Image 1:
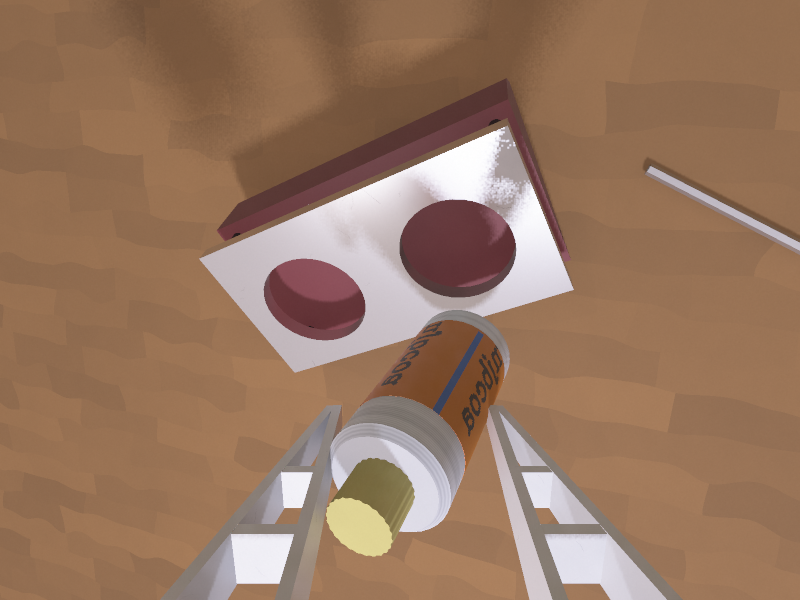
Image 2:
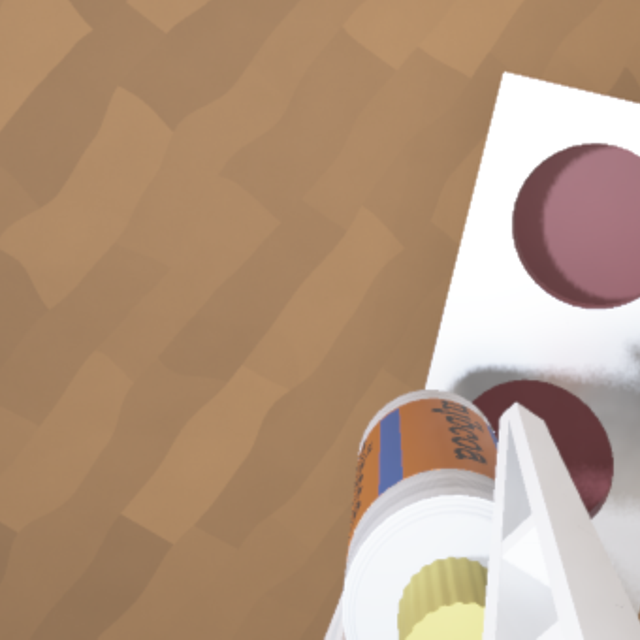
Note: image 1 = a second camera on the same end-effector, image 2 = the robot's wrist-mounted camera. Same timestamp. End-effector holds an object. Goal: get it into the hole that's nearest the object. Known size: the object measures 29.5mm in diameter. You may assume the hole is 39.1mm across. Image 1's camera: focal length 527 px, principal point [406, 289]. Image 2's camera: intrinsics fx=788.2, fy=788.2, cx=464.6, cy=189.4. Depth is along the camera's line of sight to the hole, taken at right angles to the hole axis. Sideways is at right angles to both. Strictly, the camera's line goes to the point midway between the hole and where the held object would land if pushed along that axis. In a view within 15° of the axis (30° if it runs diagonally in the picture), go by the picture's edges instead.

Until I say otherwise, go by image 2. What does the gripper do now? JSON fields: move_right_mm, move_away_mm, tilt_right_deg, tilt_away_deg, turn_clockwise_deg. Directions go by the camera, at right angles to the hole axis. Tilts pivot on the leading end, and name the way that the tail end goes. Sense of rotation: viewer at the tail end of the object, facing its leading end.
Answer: {"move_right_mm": 20.2, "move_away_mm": -0.4, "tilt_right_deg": -15, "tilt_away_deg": 12, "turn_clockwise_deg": 0}
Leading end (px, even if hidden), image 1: [464, 349]
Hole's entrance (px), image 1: [456, 251]
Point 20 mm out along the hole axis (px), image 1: [453, 287]
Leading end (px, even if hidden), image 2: [428, 456]
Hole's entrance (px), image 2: [531, 459]
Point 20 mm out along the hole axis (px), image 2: [516, 495]
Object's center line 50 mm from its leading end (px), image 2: [445, 567]
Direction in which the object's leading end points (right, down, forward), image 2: [-0.10, 0.00, 1.00]
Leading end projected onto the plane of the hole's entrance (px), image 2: [458, 415]
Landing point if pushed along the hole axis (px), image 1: [467, 298]
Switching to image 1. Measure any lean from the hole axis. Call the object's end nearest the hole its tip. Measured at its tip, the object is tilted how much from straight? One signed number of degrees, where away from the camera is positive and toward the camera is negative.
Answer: +13°
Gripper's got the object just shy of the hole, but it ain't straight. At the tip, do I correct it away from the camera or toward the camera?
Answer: Toward
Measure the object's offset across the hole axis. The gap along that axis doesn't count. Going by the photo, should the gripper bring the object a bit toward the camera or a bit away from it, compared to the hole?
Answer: A bit toward the camera, 19.6 mm.
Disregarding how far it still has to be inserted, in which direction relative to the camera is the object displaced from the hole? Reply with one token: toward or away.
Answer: away
